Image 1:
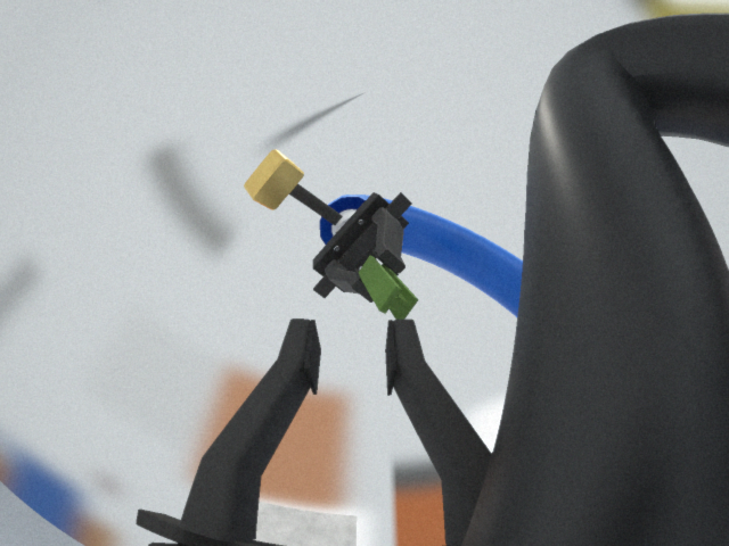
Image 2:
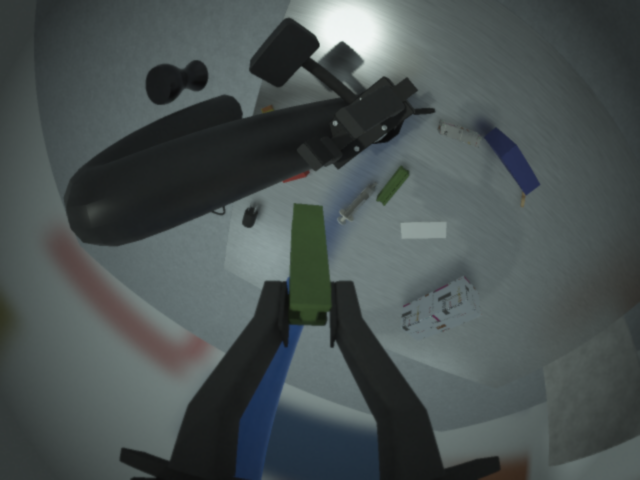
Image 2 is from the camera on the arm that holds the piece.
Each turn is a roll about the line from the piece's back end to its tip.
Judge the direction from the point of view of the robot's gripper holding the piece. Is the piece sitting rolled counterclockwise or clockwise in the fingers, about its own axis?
clockwise
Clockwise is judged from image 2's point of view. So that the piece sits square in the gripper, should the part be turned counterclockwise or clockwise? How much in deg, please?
counterclockwise, 8 deg
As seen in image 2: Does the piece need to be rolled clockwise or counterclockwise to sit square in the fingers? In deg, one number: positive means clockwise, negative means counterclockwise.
-8
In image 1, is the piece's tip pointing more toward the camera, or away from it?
toward
